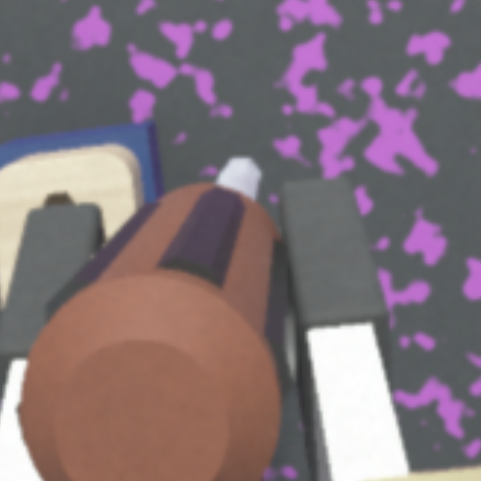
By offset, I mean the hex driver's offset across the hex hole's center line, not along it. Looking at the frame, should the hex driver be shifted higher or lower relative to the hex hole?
Lower

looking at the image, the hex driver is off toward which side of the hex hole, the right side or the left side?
the right side

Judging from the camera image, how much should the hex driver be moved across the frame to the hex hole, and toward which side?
33.9 mm toward the left

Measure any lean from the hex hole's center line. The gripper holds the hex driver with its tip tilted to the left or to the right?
The tip is tilted to the right.

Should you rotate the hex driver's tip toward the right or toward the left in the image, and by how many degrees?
Toward the left, 4°
